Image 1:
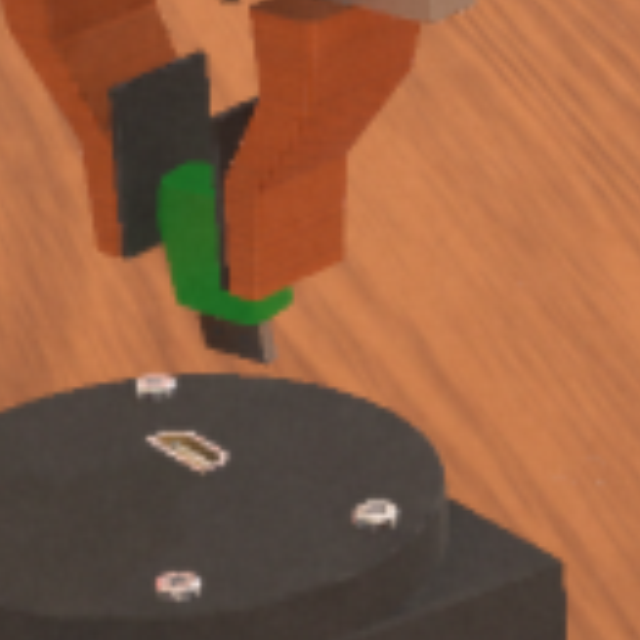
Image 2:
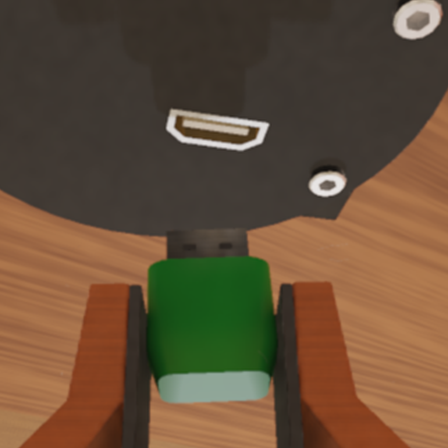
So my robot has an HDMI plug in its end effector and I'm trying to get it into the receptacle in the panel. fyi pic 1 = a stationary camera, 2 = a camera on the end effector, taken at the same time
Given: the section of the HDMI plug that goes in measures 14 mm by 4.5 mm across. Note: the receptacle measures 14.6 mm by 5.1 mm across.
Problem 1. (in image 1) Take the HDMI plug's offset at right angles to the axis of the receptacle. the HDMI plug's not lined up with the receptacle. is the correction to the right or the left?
to the left
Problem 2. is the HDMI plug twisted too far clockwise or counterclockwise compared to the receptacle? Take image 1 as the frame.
counterclockwise
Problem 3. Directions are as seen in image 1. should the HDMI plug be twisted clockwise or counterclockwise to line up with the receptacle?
clockwise
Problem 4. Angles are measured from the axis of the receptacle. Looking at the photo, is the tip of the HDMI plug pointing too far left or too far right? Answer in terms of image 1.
It's pointing too far right.
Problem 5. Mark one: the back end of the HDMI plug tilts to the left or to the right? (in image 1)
left
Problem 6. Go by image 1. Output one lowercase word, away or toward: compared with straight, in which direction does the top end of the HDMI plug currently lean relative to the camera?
toward
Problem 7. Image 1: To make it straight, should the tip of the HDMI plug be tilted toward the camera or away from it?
The tip should be tilted 5° toward the camera.
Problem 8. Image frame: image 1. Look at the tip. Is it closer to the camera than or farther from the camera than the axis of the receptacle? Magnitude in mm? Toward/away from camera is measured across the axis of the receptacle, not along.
7 mm farther
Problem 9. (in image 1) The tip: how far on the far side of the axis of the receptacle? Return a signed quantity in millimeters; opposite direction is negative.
7
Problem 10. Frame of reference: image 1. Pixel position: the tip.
(245, 351)
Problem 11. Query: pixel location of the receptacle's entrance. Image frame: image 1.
(190, 449)
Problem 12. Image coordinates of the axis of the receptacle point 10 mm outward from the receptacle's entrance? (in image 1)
(187, 393)
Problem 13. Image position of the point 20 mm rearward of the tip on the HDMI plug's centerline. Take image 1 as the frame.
(222, 242)
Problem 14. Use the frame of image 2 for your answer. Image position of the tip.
(206, 237)
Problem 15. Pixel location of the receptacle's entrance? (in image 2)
(215, 131)
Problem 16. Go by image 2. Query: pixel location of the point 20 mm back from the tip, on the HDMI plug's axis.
(211, 328)
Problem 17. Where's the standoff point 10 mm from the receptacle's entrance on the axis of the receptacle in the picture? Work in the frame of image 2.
(216, 177)
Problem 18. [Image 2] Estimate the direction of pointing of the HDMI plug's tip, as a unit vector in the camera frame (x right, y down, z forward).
[-0.04, -0.81, 0.59]
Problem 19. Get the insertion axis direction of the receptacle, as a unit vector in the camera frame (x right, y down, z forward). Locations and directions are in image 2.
[-0.01, -0.89, 0.46]
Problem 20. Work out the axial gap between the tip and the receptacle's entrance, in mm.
14
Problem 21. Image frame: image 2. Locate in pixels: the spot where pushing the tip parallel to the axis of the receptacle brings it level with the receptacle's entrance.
(206, 176)
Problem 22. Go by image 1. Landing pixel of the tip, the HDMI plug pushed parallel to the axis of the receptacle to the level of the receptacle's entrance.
(249, 426)
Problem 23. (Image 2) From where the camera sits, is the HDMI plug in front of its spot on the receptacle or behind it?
behind
